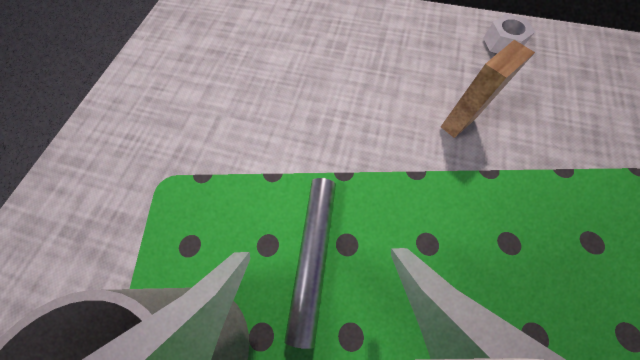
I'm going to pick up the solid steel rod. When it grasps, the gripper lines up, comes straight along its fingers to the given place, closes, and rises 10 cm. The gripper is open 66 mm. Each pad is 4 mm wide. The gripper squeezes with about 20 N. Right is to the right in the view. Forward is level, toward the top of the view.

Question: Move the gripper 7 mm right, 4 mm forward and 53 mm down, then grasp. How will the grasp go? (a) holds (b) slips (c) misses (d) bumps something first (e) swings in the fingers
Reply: a
